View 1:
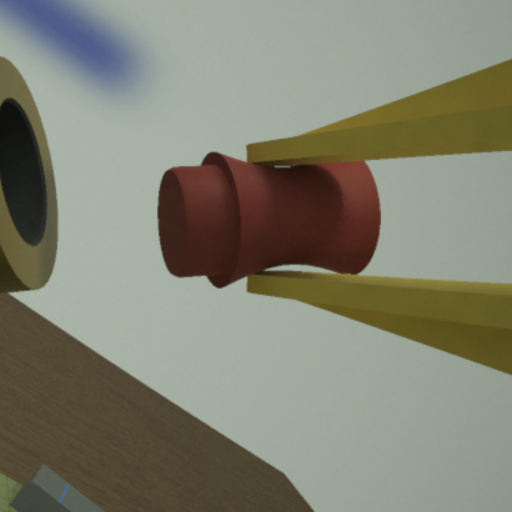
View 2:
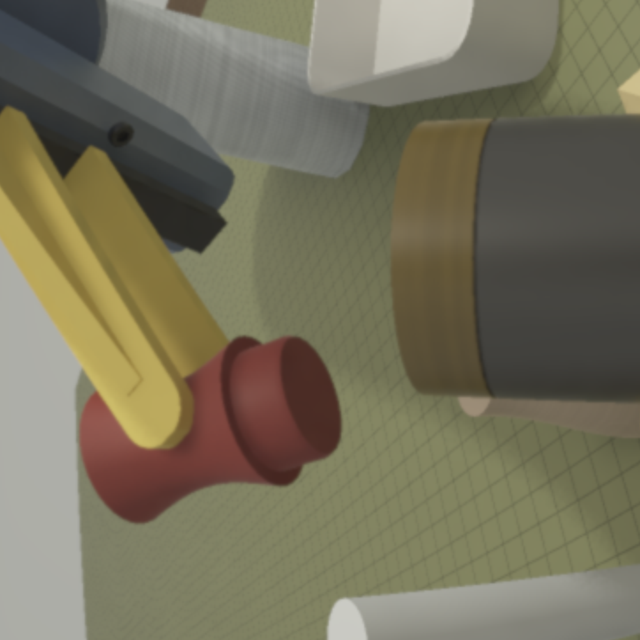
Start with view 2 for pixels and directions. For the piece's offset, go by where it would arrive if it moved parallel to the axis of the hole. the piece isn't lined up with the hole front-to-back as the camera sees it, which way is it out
back, away from the camera
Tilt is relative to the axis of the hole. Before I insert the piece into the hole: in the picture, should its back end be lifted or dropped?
Lifted
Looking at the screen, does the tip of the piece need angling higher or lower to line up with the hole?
Lower
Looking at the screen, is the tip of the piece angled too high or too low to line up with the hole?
Too high
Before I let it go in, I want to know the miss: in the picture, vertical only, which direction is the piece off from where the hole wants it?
Down
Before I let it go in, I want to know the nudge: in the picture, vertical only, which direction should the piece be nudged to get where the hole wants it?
Up
